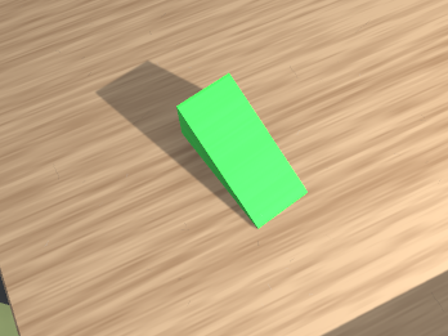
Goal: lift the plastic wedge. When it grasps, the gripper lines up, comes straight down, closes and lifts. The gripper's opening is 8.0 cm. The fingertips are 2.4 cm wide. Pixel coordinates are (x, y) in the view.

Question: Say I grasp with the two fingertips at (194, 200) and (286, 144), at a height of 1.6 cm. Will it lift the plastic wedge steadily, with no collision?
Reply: Yes
